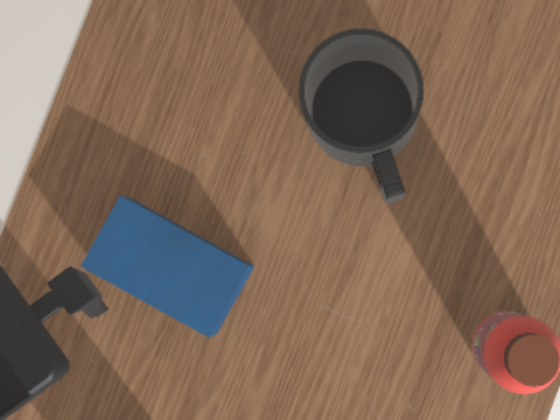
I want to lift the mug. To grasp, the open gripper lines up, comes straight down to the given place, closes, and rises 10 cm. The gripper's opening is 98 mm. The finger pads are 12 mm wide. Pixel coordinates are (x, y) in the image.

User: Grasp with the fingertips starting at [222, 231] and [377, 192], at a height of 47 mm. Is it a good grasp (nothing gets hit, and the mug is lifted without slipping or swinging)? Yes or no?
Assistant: No
